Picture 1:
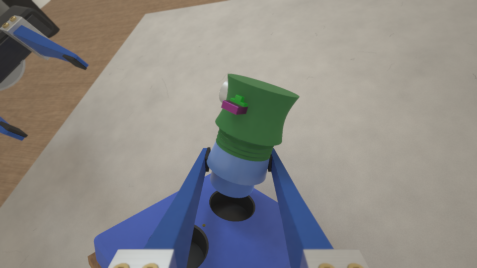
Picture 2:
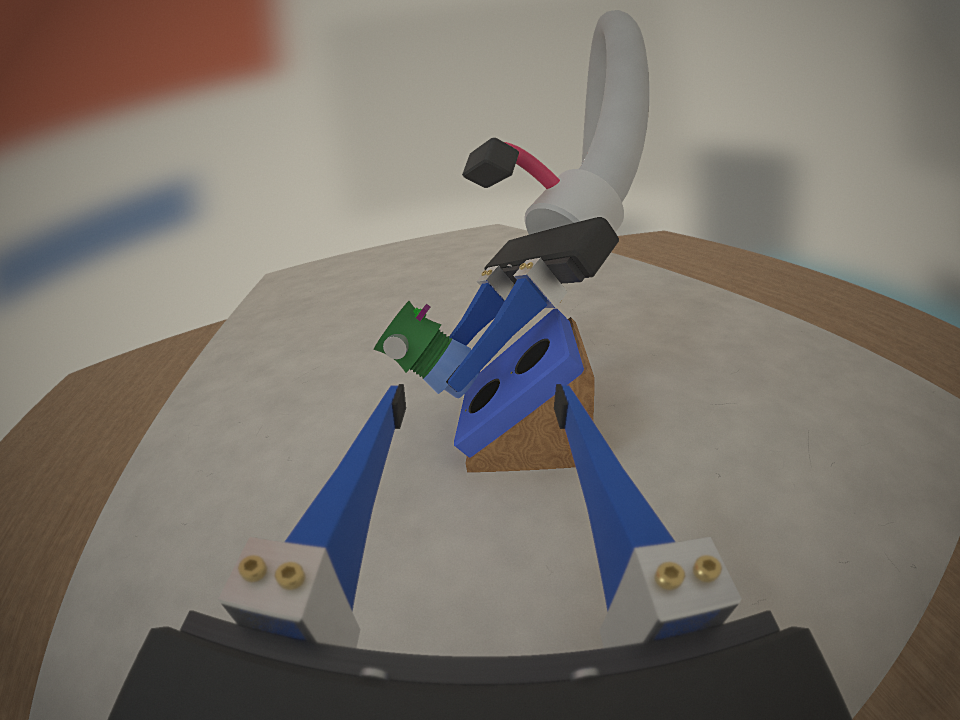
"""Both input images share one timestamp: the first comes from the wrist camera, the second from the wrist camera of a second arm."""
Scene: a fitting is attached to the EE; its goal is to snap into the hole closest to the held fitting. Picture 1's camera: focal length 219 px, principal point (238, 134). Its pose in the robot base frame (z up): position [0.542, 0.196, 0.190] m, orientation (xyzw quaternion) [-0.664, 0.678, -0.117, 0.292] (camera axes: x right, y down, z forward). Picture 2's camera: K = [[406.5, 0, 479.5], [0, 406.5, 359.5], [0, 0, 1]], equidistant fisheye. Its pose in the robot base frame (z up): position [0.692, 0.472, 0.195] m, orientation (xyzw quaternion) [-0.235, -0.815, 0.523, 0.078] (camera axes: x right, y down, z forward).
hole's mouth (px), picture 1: (232, 203)
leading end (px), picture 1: (231, 183)
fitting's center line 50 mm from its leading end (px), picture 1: (253, 114)
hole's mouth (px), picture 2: (483, 395)
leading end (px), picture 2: (469, 381)
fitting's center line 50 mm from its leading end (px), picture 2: (412, 340)
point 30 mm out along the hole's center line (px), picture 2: (454, 369)
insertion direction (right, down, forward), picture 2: [0.71, 0.65, 0.26]
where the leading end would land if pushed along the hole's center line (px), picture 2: (485, 396)
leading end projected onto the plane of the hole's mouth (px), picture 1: (227, 202)
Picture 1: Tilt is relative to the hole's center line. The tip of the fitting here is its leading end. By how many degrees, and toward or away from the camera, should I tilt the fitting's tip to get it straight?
5 degrees, away from the camera.
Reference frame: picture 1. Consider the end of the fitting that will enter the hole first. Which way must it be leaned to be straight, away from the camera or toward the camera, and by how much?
Away from the camera, 5°
